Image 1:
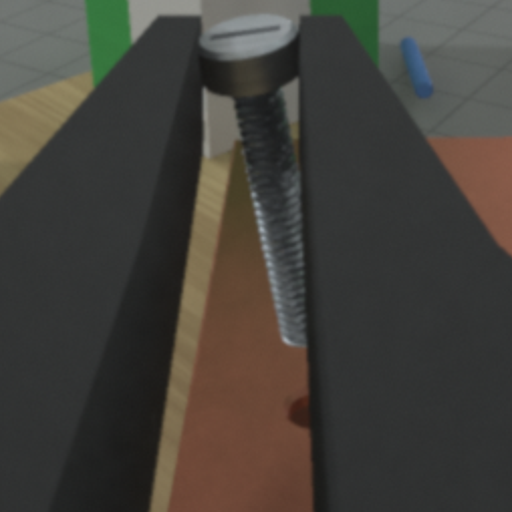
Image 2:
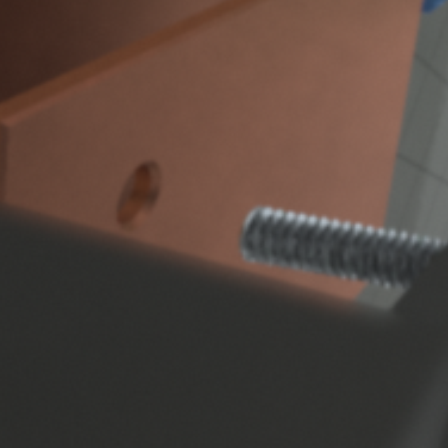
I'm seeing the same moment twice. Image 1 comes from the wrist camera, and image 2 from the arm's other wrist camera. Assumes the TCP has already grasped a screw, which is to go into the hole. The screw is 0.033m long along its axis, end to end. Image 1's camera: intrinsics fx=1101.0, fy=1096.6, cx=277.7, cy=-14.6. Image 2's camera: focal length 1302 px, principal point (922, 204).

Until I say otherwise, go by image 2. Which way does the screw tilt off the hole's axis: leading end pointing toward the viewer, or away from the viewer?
Away
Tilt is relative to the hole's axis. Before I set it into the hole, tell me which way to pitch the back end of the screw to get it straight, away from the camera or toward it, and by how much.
Away from the camera by 5°
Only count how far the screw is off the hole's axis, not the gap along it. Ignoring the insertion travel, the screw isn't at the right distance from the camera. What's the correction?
Move it farther from the camera.
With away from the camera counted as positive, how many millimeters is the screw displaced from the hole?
-1.5 mm
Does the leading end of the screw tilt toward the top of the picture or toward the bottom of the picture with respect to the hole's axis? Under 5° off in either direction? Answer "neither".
Down
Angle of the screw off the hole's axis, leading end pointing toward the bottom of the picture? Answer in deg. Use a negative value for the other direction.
+6
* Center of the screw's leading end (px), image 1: (305, 333)
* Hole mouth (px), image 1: (313, 407)
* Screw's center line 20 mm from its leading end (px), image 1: (270, 160)
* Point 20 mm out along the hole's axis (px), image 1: (309, 244)
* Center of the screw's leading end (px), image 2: (252, 233)
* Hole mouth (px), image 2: (139, 196)
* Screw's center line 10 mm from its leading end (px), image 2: (367, 254)
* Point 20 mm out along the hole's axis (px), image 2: (367, 264)
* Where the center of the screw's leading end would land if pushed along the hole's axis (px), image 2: (130, 196)
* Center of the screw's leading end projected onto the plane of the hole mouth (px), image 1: (307, 417)
